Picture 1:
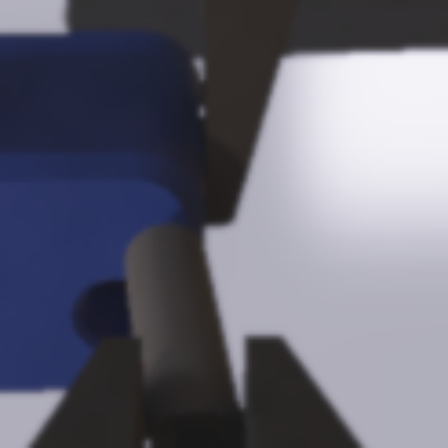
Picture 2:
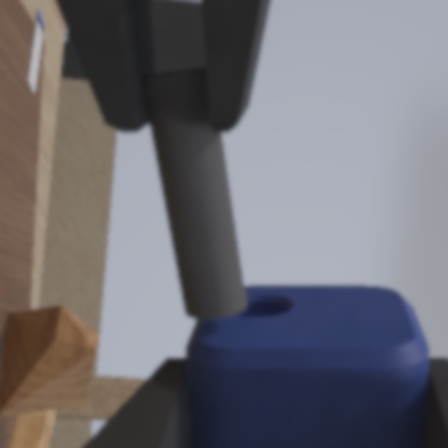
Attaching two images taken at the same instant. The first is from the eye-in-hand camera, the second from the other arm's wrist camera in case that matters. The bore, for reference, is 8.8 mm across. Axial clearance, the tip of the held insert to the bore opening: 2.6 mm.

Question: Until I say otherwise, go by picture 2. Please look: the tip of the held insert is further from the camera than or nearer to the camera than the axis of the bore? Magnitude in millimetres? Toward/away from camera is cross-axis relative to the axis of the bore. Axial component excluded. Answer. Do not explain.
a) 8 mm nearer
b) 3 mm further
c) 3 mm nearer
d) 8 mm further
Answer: a
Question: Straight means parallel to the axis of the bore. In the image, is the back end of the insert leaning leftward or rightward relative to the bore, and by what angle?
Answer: Leftward, 6°
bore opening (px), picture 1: [120, 317]
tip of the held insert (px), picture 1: [166, 259]
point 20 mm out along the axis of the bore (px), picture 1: [112, 439]
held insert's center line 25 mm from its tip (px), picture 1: [193, 417]
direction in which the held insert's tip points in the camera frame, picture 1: [-0.10, -0.64, 0.76]
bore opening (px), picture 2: [258, 305]
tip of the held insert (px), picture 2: [216, 308]
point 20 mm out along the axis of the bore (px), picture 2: [254, 162]
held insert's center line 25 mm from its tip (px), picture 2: [182, 108]
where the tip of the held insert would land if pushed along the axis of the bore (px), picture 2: [217, 326]
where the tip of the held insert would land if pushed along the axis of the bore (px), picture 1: [166, 246]
